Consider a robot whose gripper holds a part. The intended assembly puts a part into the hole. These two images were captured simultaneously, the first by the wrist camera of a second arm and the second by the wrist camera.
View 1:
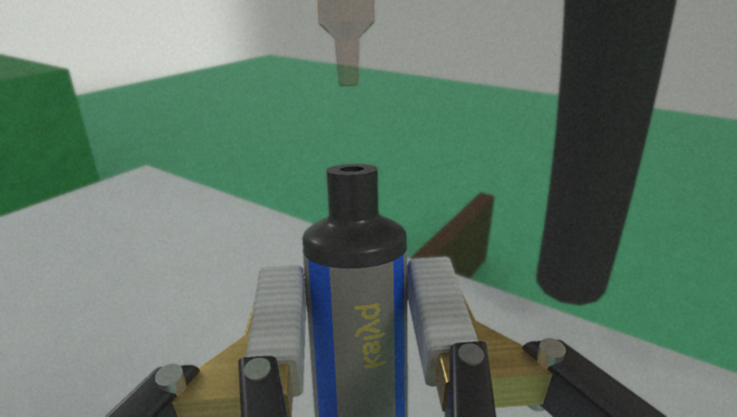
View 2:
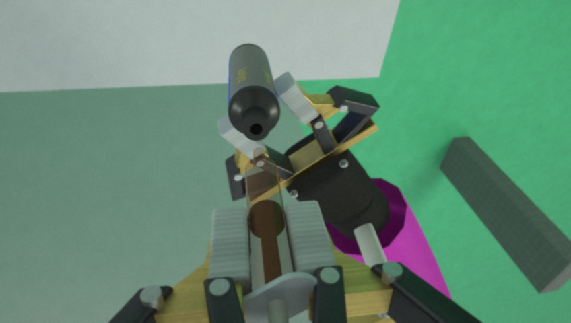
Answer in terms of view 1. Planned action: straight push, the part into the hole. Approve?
Yes. It's lined up and straight, so guide it straight in.
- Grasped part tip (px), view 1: (348, 85)
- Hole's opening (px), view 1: (351, 169)
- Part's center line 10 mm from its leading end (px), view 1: (346, 35)
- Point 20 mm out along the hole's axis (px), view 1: (348, 75)
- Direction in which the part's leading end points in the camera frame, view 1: [0.03, 0.96, 0.29]
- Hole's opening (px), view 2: (256, 129)
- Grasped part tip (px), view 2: (258, 151)
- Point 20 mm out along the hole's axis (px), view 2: (259, 154)
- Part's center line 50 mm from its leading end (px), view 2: (270, 247)
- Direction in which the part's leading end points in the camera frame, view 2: [-0.12, -0.55, 0.83]
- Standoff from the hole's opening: 17.9 mm
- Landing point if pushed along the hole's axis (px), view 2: (256, 129)
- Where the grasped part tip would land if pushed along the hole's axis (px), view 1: (351, 169)
